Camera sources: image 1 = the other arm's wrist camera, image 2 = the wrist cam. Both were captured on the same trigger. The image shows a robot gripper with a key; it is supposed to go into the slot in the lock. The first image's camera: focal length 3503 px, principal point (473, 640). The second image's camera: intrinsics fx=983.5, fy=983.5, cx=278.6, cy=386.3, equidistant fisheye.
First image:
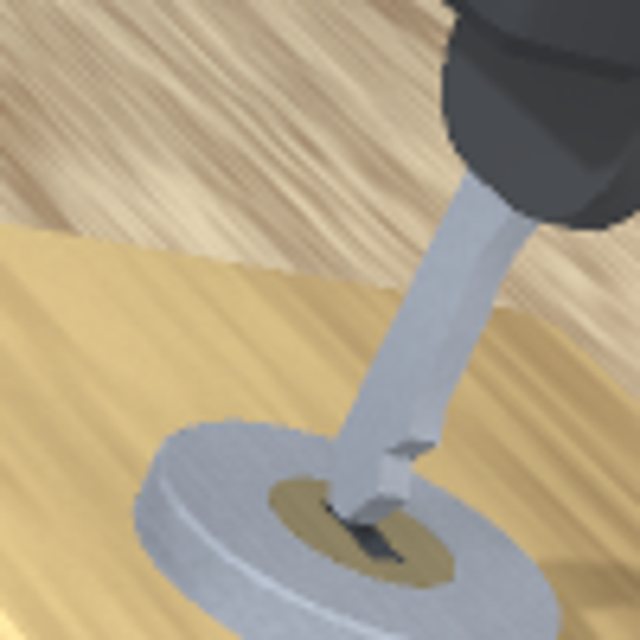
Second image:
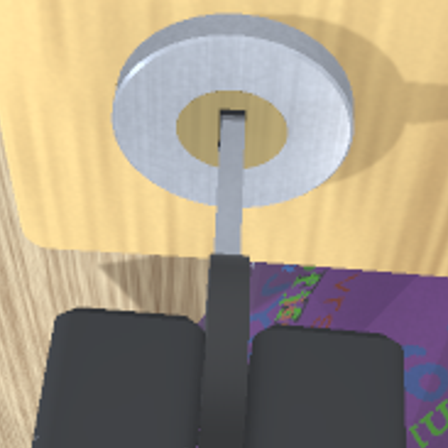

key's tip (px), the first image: (351, 515)
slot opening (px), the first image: (362, 532)
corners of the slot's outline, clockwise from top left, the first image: (318, 501), (354, 505), (408, 563), (371, 559)
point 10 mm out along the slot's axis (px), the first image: (429, 388)
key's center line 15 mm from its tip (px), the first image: (457, 298)
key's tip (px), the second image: (232, 121)
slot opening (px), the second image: (231, 131)
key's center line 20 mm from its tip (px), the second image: (226, 269)
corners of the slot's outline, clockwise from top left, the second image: (219, 108), (246, 110), (243, 152), (218, 151)
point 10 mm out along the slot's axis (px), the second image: (225, 199)
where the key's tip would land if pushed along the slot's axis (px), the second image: (232, 120)
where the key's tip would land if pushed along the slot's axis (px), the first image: (350, 517)
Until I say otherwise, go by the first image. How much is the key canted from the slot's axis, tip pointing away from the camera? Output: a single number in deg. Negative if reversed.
-1.5
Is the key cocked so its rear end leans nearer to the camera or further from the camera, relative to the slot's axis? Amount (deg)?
1.5° further
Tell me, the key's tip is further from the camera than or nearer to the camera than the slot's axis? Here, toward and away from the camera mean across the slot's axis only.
further
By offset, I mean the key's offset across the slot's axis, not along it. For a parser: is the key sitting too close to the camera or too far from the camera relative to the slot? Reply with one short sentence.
It is too far from the camera.
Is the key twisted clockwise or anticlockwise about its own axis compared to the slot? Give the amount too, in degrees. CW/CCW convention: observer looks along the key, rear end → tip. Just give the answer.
1.8° clockwise
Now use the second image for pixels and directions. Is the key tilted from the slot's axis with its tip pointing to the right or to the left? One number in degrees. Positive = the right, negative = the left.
-2.1
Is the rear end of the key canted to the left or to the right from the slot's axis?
right
